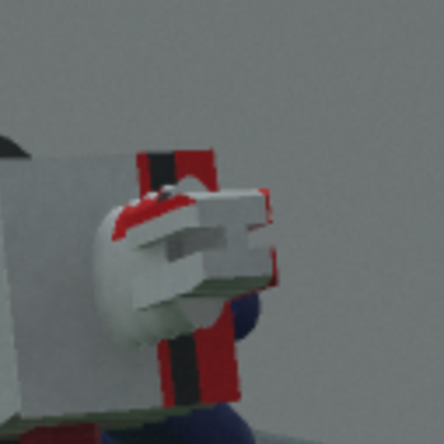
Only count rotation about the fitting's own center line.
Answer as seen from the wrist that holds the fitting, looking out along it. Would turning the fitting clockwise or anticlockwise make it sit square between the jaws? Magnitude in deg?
Anticlockwise, 15°
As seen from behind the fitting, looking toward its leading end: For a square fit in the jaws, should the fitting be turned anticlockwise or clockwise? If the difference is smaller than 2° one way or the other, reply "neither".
Anticlockwise
